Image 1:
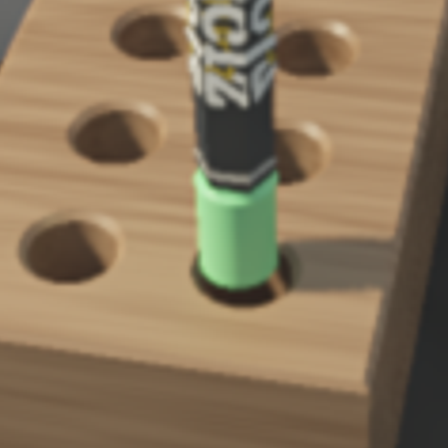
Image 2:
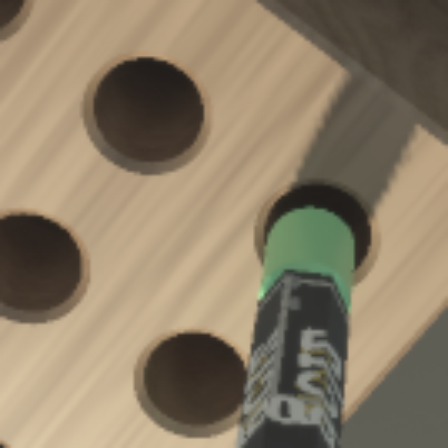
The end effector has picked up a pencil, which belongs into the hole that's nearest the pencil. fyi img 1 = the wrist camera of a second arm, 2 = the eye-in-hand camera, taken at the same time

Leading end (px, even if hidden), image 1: (239, 266)
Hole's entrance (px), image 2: (317, 238)
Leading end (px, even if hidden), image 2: (311, 243)
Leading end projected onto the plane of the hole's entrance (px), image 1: (239, 267)
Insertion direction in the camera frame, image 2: [0.00, -0.45, 0.89]
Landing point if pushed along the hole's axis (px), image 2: (311, 242)
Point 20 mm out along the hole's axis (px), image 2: (302, 344)
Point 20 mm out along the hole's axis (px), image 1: (240, 104)
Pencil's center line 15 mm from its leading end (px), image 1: (235, 147)
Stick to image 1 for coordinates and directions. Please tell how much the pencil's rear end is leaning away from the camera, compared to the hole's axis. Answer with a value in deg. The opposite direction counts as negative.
-1
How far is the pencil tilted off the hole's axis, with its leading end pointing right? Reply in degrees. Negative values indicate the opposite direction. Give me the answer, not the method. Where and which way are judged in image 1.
0
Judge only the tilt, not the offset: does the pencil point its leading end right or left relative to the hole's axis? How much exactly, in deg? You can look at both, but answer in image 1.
0°
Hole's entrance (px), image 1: (245, 269)
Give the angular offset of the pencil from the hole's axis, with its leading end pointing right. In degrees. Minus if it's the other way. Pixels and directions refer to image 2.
-1
